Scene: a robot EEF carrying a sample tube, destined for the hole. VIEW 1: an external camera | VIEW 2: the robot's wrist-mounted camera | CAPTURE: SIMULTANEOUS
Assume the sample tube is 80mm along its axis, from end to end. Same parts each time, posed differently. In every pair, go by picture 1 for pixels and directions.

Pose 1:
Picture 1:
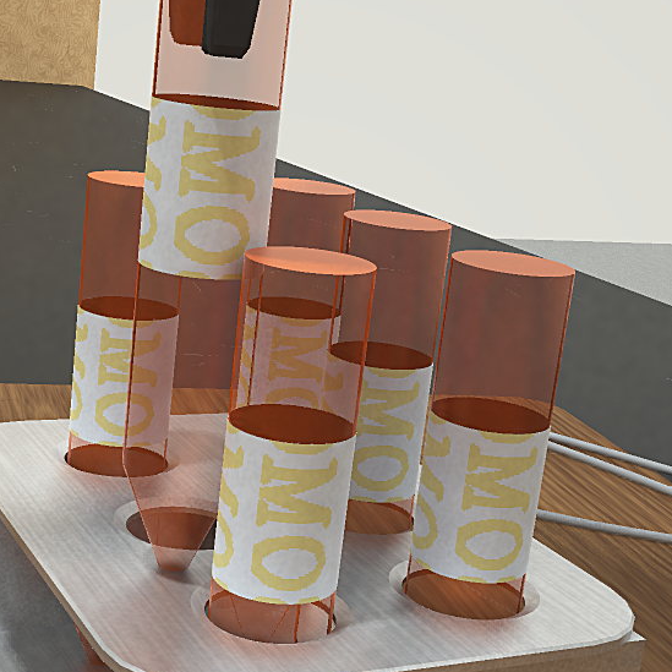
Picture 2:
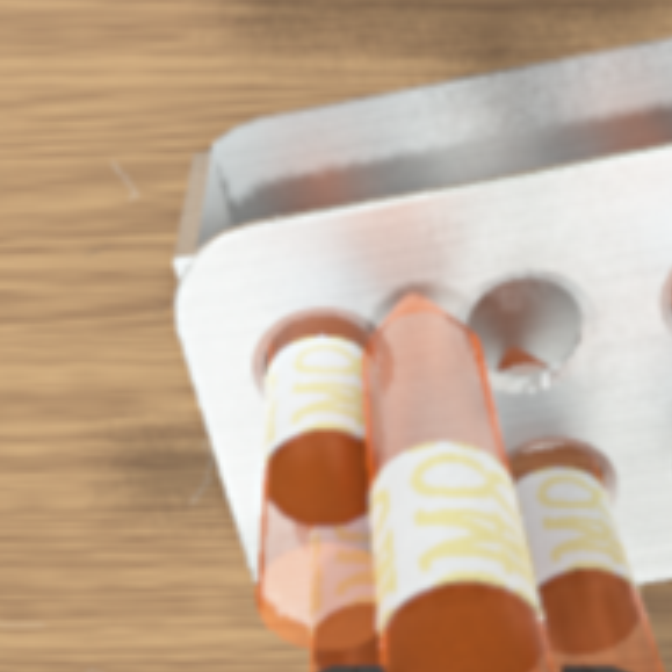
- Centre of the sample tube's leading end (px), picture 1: (173, 565)
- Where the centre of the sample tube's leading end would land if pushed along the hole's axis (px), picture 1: (173, 566)
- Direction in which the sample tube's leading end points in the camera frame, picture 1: [-0.11, 0.96, 0.26]
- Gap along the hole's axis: 0.1 mm

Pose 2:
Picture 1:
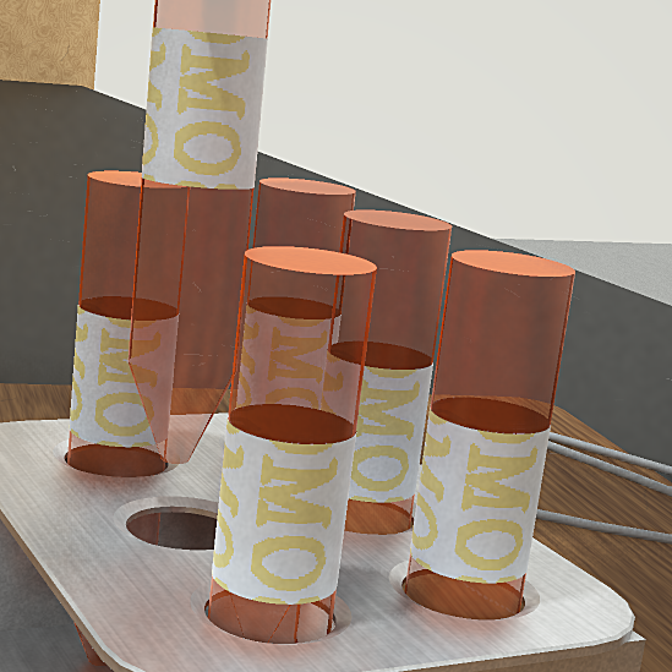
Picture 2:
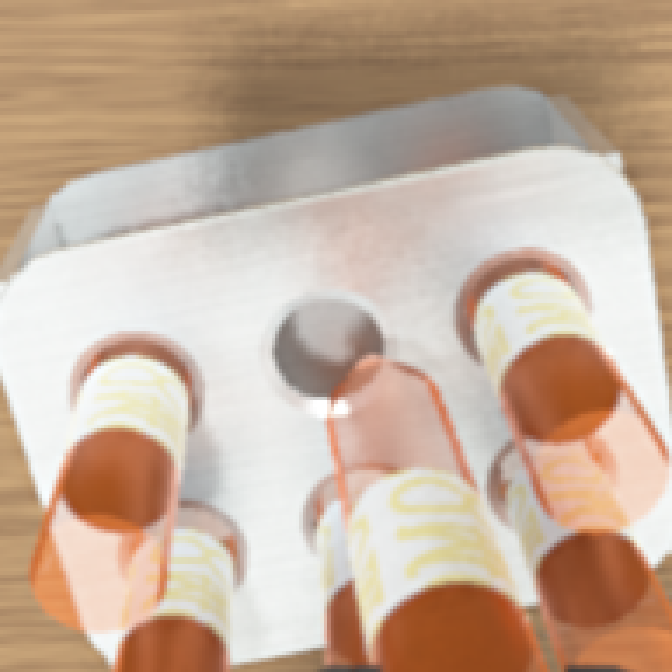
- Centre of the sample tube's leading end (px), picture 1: (174, 460)
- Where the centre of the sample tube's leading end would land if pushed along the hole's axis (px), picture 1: (170, 507)
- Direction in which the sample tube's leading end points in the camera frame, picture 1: [-0.10, 0.97, 0.22]
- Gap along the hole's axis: 7.3 mm
